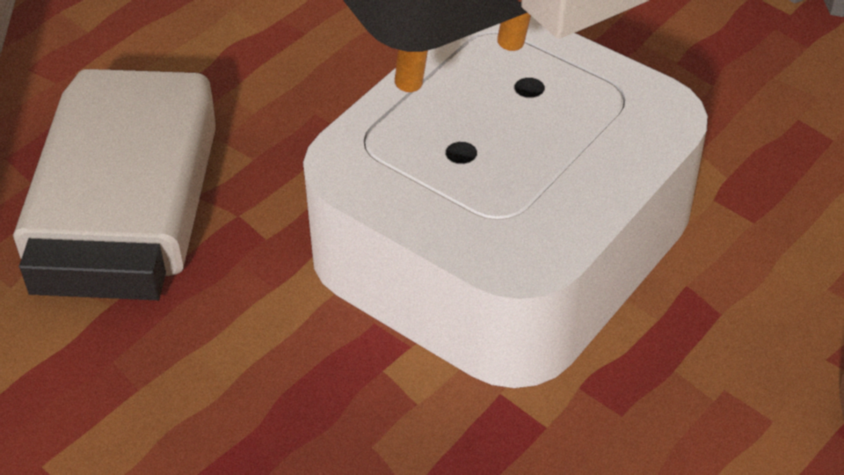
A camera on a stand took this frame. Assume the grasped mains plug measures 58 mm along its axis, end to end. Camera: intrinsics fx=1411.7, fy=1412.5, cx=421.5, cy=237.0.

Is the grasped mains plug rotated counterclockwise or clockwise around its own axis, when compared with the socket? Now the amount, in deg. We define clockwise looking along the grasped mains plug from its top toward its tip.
Clockwise, 20°
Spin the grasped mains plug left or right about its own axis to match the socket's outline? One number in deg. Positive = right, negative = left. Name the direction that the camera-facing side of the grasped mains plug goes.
+20
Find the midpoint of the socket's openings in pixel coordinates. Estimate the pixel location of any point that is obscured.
[496, 119]
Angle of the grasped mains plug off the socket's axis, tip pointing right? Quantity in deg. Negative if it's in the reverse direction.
-7
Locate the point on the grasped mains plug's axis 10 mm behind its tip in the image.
[468, 17]
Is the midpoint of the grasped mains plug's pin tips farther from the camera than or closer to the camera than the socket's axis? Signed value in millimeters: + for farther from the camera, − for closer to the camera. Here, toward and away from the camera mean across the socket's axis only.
-1
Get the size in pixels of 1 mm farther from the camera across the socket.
4.3
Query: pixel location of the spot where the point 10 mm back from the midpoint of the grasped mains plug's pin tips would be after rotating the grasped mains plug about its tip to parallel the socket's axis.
[460, 12]
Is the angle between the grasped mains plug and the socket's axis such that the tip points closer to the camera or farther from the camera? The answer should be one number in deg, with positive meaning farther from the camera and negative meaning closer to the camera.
+5
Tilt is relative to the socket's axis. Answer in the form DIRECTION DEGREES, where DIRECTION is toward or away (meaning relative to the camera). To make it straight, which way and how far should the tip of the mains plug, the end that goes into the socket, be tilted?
toward 5
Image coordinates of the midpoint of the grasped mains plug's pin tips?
[460, 63]
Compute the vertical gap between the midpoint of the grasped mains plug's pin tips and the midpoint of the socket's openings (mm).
13 mm
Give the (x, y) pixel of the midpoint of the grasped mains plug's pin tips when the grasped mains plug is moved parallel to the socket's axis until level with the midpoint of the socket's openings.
[459, 122]
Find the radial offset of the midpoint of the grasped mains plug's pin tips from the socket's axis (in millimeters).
6 mm
